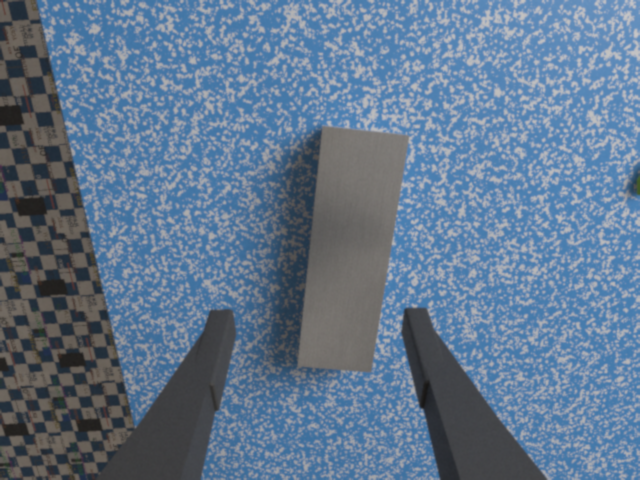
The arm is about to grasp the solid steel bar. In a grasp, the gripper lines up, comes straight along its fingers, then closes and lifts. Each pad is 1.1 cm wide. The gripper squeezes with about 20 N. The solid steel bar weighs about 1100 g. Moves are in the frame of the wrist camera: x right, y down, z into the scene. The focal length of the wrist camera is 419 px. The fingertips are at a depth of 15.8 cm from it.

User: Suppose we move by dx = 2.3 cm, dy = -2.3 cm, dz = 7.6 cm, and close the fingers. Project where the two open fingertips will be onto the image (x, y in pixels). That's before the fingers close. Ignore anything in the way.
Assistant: [303, 254] and [416, 253]

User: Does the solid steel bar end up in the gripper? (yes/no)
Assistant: yes

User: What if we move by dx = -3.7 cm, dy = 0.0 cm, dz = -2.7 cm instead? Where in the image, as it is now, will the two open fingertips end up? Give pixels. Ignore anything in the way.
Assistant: [100, 338] and [301, 336]
